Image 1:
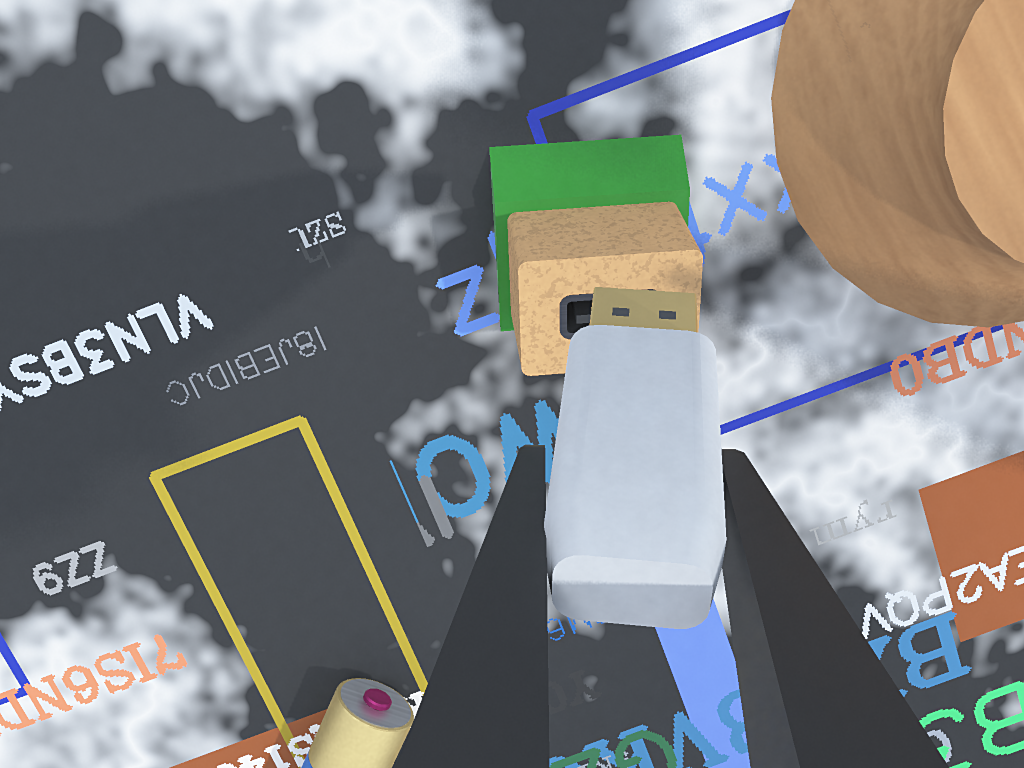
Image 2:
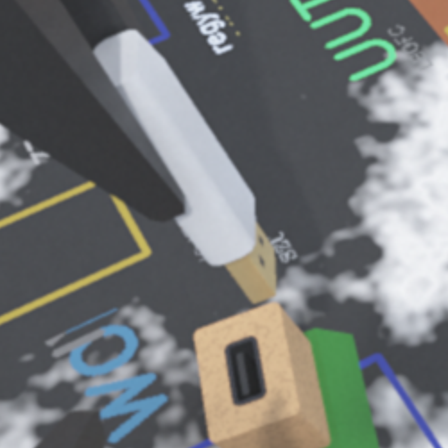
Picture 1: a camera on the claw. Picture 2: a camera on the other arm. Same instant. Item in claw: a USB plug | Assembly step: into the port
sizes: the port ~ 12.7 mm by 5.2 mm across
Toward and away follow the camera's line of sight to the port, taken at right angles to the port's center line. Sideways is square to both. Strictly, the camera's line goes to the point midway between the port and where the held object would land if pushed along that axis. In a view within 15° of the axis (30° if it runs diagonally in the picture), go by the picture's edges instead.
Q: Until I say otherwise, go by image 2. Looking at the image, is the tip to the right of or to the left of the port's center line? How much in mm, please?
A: 14.2 mm right

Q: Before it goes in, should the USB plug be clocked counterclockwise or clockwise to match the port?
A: counterclockwise

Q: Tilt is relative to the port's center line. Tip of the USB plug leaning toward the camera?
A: Yes

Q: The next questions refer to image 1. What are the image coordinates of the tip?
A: [643, 305]

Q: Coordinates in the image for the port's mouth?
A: [610, 314]

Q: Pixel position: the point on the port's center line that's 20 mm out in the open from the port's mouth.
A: [635, 388]

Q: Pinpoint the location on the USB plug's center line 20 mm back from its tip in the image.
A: [639, 401]

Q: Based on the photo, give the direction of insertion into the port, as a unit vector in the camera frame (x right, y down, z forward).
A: [-0.09, -0.53, 0.84]

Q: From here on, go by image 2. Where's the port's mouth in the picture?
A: [245, 370]

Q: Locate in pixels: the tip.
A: [264, 276]

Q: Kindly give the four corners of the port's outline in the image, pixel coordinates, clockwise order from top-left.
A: [228, 348], [252, 339], [262, 393], [237, 402]

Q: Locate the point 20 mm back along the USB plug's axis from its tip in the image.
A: [209, 197]

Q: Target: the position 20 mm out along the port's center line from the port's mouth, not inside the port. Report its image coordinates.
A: [199, 324]

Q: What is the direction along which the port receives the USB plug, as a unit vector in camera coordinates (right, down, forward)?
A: [0.26, 0.43, 0.86]

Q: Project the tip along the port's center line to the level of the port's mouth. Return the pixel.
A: [317, 342]

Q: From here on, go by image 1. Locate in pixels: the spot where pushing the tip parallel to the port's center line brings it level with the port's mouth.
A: [608, 215]
